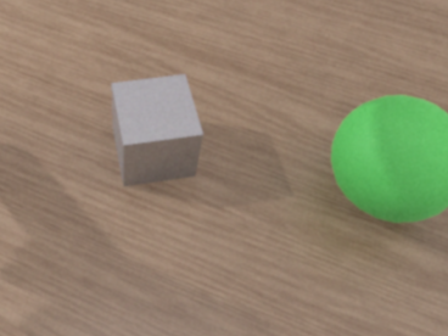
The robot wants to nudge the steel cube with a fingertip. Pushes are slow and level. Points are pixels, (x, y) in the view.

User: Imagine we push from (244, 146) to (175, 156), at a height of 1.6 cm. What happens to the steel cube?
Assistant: It slides, and turns clockwise by about 45° (seen from above).
